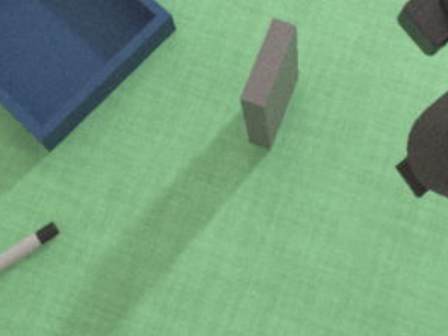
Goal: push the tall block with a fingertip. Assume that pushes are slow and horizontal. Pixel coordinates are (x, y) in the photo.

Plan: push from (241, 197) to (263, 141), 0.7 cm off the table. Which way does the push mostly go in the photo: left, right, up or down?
up

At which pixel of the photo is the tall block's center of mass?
(271, 87)

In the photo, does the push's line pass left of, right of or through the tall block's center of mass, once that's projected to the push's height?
Through it

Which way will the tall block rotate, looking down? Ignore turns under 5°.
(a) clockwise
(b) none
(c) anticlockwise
b
